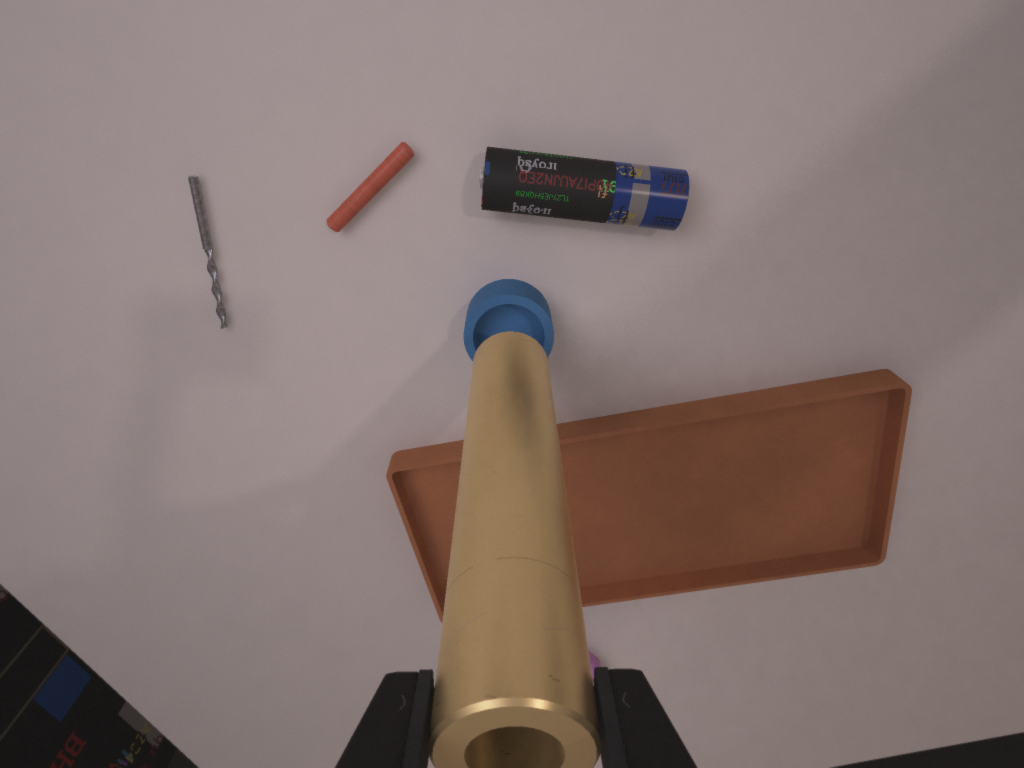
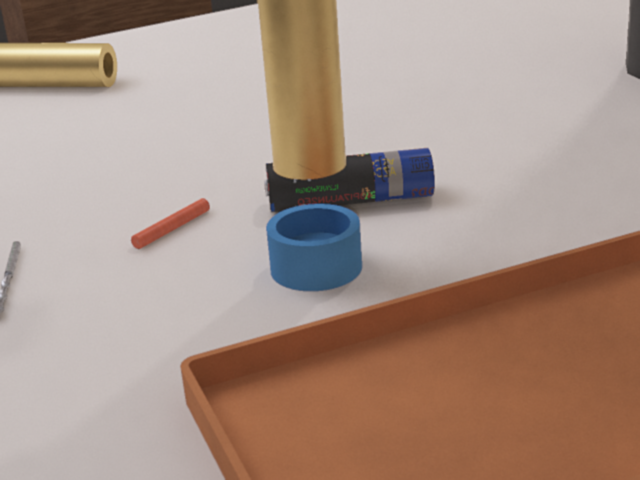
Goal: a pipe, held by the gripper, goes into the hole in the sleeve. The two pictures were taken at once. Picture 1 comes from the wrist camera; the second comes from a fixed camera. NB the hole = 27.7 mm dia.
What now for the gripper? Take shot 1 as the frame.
It's lined up and straight, so push it straight in.
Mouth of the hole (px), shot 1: [508, 337]
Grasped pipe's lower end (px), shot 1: [510, 366]
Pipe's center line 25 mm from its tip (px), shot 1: [510, 402]
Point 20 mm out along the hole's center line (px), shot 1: [509, 360]
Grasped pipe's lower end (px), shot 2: [309, 164]
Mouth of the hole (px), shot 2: [312, 224]
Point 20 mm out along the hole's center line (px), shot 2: [309, 174]
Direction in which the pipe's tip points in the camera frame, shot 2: [0.07, 0.89, 0.45]
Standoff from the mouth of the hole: 23.8 mm
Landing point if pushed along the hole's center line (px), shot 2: [314, 224]
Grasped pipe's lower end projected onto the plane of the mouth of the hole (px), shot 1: [510, 338]
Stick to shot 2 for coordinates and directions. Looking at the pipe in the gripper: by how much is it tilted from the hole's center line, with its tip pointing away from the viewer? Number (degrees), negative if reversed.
0
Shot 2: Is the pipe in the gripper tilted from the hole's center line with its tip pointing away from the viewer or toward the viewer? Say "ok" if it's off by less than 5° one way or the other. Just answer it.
ok
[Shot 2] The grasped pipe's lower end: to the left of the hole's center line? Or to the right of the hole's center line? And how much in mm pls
0.5 mm right
